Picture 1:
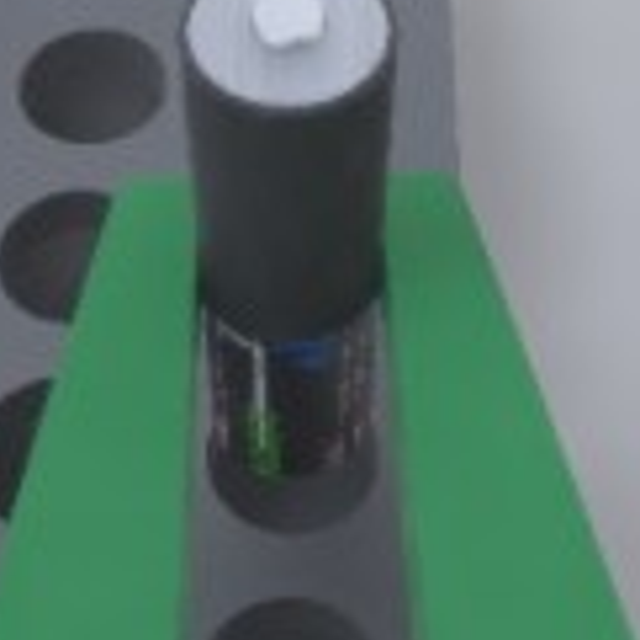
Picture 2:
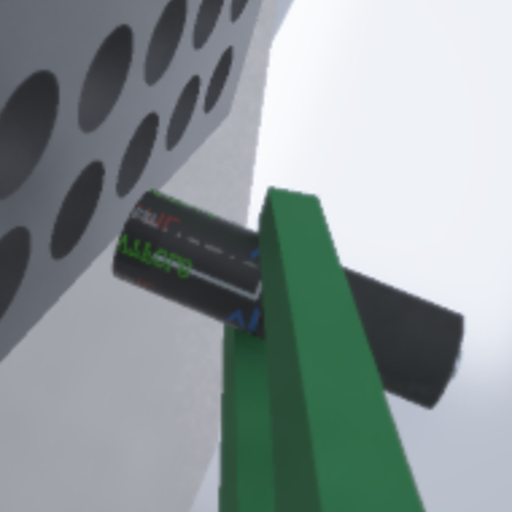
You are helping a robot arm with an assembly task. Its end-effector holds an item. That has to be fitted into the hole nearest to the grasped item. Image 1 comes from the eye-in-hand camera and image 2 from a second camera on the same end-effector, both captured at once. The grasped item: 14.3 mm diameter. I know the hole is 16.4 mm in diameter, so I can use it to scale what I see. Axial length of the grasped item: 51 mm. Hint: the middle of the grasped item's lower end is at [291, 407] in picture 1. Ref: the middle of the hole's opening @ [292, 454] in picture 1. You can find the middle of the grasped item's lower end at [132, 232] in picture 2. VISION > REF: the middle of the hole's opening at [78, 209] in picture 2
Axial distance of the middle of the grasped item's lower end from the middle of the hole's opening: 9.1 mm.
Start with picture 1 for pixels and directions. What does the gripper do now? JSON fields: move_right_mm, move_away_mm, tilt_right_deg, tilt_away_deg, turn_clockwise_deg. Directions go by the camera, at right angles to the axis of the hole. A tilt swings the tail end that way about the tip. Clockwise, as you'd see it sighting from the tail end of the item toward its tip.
{"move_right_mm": 0.0, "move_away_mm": 0.0, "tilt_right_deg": 0, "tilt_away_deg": 0, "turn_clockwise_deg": 0}
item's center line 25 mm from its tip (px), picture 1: [290, 248]
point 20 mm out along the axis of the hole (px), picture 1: [291, 344]
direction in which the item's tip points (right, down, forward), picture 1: [0.00, 0.56, 0.83]
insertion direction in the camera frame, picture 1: [0.00, 0.56, 0.83]
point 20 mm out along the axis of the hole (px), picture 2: [198, 259]
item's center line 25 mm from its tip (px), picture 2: [286, 295]
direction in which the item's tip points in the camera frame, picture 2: [-0.92, -0.36, 0.13]
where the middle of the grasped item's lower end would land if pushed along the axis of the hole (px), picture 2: [78, 209]
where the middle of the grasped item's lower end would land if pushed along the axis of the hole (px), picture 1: [292, 454]
